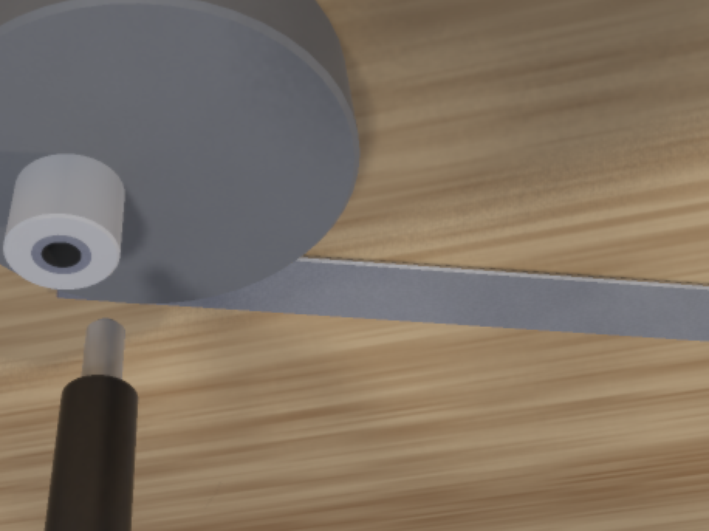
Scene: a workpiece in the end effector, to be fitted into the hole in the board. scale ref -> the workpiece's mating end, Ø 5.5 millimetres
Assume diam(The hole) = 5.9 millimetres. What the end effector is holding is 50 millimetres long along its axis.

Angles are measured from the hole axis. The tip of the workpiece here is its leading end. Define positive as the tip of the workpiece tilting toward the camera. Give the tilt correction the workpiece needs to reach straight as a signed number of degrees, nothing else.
2

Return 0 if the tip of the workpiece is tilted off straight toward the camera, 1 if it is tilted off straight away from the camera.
1

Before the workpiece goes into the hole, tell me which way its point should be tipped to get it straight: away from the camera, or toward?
Toward

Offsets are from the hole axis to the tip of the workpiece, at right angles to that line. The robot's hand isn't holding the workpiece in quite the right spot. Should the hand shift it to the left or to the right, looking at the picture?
It should shift it to the left.

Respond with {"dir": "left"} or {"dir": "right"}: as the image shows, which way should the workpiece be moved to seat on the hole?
{"dir": "left"}

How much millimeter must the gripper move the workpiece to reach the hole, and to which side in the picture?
8 mm to the left

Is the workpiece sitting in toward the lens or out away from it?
out

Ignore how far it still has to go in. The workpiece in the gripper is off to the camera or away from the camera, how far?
Away from the camera, 3 mm.

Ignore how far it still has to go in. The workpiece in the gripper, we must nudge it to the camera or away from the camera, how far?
To the camera, 3 mm.
